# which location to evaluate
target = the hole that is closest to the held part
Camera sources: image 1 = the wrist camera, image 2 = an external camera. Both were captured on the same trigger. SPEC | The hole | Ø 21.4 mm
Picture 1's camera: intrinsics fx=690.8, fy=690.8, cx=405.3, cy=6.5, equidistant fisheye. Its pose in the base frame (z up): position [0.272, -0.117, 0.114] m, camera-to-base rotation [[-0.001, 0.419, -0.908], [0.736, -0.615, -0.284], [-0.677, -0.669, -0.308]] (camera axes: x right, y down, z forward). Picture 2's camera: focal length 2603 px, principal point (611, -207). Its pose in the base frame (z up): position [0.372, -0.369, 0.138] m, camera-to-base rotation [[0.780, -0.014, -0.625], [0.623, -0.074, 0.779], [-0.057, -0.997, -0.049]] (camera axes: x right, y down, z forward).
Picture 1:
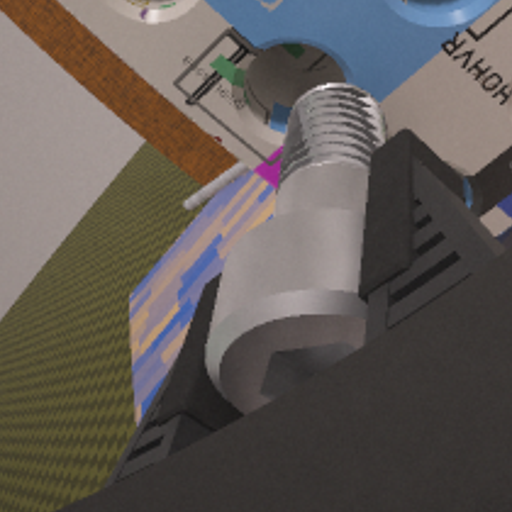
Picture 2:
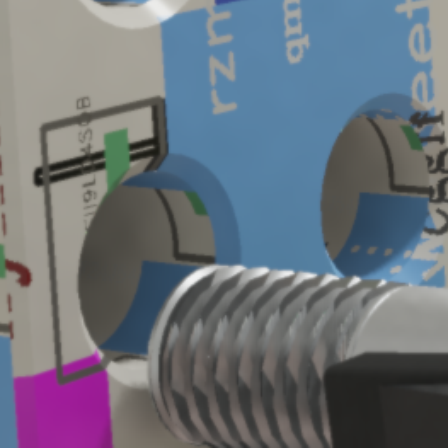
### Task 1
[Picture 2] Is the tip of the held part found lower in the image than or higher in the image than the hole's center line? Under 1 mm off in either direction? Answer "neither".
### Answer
lower
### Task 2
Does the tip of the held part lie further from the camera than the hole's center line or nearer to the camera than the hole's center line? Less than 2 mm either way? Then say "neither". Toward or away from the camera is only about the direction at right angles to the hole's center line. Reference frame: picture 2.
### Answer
further
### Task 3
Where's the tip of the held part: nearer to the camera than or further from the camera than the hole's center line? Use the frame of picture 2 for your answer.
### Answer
further
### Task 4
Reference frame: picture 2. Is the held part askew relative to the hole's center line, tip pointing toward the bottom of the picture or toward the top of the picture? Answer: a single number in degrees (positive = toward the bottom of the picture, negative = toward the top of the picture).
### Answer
0
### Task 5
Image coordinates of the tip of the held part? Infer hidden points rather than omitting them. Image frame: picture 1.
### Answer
(337, 123)
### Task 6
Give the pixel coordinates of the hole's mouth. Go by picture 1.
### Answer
(294, 95)
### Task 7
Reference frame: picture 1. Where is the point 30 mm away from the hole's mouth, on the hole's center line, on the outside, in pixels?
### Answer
(279, 183)
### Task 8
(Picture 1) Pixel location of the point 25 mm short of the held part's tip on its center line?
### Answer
(333, 200)
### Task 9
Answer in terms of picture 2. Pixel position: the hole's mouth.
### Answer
(162, 270)
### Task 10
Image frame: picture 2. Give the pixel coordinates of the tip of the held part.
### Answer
(205, 353)
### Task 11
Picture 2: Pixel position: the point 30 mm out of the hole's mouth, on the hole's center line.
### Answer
(377, 294)
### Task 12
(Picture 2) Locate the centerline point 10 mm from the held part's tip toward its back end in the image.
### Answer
(274, 362)
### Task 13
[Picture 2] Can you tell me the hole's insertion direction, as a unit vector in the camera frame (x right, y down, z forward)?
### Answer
[-0.83, 0.02, 0.56]
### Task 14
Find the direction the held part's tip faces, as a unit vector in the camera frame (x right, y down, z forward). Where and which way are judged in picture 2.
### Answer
[-0.83, 0.02, 0.56]
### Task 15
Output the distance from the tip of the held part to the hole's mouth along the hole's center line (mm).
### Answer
3
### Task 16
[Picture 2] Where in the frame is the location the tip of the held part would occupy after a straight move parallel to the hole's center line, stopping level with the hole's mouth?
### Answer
(185, 350)
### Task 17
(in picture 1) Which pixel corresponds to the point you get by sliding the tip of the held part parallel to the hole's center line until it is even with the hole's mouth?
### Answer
(337, 116)
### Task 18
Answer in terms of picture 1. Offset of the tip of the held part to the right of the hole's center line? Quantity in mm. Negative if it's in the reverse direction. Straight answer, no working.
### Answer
9
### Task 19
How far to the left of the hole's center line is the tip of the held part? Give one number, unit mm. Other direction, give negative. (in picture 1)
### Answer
-9
